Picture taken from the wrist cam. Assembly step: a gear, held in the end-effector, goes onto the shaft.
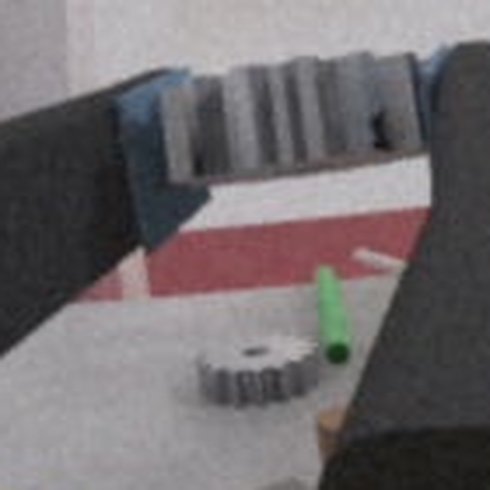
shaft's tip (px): (343,416)
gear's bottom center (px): (306,169)
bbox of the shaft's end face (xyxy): [314, 405, 373, 428]

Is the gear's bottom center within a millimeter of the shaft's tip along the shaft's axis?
no
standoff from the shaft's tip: 38.3 mm
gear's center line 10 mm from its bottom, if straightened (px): (299,98)
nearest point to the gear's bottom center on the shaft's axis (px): (312,167)
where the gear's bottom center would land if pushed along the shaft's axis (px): (339,423)

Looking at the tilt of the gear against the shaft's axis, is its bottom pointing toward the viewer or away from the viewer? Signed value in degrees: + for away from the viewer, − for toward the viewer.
-9.3

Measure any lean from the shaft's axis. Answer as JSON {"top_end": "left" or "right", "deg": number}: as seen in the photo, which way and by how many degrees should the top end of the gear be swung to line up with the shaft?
{"top_end": "right", "deg": 2.5}

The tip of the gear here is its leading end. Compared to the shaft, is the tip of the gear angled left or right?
Right.

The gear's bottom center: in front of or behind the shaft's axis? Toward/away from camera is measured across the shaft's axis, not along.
in front

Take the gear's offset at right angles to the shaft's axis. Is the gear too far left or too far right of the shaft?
left

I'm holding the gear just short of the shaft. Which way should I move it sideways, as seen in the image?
Right.
